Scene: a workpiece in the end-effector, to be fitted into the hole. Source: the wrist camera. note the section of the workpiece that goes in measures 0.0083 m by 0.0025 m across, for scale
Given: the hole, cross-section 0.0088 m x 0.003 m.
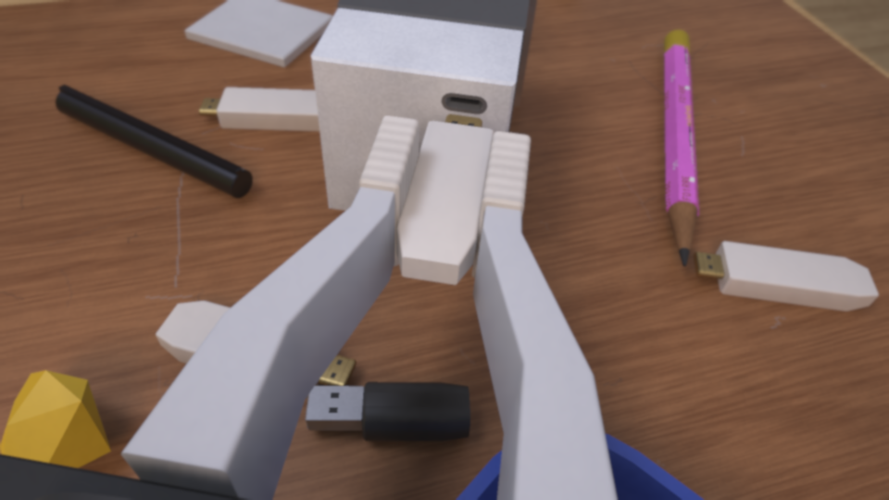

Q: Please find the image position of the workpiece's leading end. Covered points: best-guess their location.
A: [464, 120]
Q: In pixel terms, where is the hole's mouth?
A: [464, 103]
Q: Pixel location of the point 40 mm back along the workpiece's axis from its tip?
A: [435, 244]
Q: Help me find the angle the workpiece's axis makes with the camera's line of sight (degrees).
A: 34°
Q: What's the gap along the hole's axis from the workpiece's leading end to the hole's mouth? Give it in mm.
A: 6.2 mm
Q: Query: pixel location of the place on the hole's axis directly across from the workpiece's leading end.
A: [460, 119]
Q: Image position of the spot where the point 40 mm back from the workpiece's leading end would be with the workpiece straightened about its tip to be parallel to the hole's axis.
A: [435, 249]
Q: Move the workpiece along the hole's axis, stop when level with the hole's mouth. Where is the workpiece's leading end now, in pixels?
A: [467, 104]
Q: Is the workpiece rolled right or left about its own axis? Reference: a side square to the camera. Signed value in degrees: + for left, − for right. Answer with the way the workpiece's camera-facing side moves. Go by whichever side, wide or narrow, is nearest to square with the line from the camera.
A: 6
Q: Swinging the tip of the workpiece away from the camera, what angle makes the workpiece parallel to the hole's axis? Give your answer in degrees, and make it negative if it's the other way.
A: -2
